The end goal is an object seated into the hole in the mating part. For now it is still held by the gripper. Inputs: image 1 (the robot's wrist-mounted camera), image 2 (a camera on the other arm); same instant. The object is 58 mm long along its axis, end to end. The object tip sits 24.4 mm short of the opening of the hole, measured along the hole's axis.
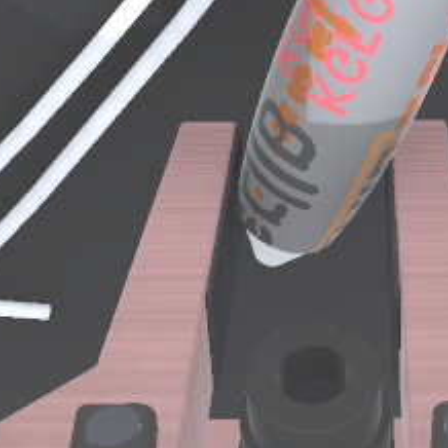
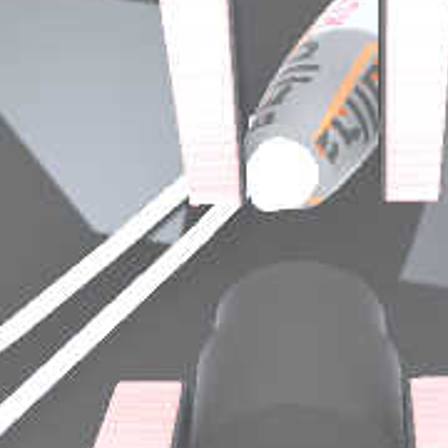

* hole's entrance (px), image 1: (313, 374)
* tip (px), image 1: (268, 254)
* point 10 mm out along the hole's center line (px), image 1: (310, 328)
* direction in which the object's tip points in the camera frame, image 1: [-0.34, 0.78, 0.52]
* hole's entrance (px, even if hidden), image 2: (300, 322)
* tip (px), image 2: (264, 198)
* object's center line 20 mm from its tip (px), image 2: (319, 120)
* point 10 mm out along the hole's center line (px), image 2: (301, 267)
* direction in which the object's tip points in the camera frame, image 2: [-0.36, 0.61, -0.70]
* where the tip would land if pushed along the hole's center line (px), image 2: (257, 324)
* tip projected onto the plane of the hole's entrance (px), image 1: (278, 373)
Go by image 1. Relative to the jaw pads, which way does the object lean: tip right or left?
left
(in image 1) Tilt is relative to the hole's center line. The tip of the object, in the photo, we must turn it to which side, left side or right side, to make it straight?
right
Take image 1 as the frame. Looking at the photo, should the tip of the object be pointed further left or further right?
It should be pointed further right.
